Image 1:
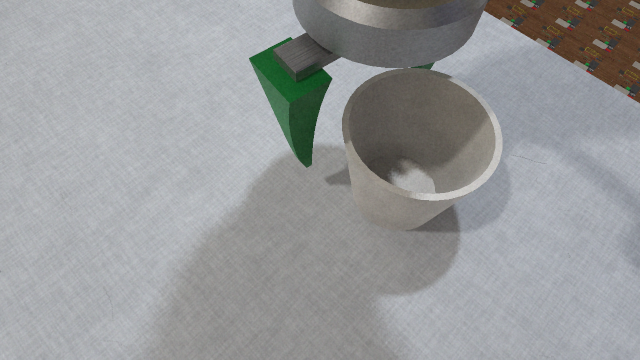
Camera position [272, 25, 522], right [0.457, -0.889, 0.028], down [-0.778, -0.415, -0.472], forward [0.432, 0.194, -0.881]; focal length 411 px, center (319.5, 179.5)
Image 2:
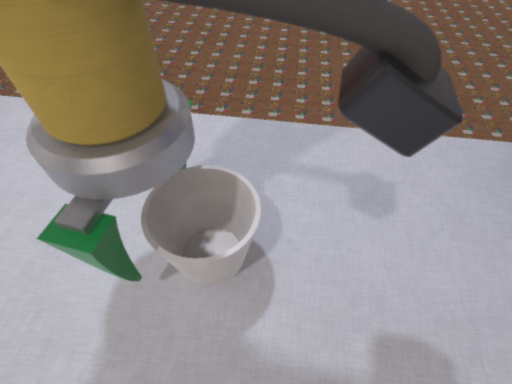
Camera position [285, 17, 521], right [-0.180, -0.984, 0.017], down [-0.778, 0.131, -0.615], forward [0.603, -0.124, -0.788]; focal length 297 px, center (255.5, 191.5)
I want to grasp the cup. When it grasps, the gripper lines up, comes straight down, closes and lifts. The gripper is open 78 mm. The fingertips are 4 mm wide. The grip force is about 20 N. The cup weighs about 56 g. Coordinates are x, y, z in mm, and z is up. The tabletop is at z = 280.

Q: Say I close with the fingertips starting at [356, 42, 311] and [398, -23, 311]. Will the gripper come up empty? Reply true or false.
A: true
